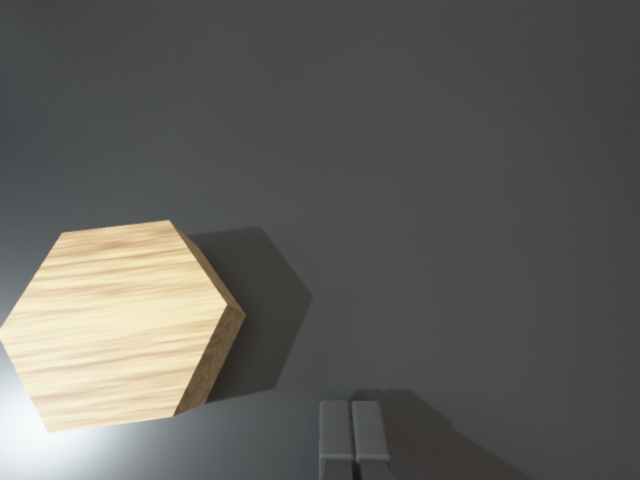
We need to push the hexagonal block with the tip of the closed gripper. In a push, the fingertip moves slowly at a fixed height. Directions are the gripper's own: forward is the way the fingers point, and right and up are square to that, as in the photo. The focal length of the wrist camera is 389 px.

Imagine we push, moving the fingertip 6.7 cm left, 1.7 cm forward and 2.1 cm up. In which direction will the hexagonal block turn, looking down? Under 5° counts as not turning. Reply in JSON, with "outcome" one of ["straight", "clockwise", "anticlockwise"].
{"outcome": "straight"}

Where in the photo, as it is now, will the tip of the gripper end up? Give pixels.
(156, 331)

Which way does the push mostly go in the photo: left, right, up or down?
left

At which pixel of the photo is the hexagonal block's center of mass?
(137, 323)

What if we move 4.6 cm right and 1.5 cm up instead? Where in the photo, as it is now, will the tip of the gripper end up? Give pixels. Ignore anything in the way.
(497, 384)

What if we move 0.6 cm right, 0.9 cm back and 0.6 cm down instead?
(369, 456)

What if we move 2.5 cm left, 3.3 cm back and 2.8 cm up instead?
(252, 441)

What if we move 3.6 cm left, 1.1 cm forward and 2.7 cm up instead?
(241, 326)
